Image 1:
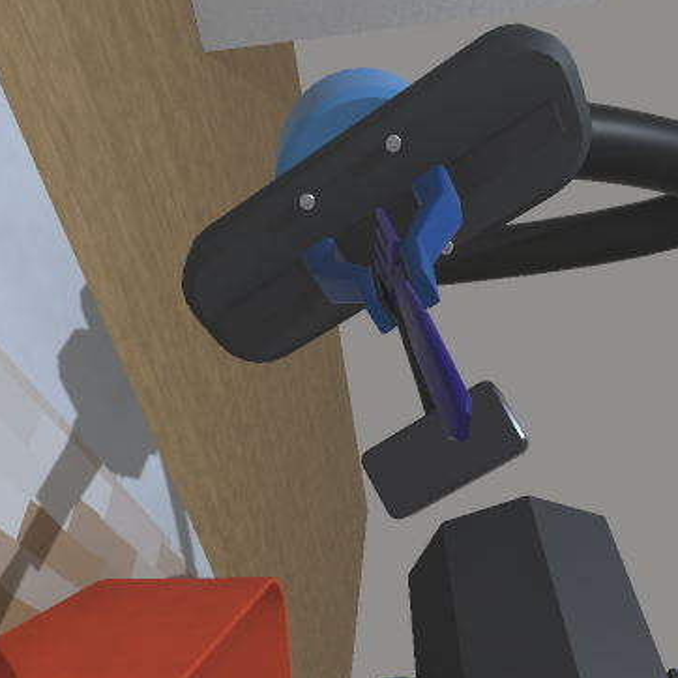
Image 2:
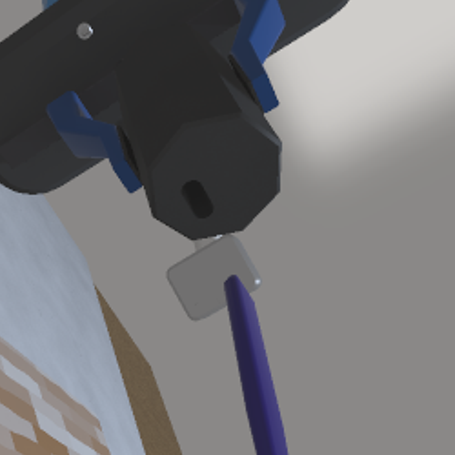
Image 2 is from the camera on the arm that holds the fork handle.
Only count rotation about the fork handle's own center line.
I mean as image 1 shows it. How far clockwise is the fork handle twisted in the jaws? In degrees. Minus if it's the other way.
32

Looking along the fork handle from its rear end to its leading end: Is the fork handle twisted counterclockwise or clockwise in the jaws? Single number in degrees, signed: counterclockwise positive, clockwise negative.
32

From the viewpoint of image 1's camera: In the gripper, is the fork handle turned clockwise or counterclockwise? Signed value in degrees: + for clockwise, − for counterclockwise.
32
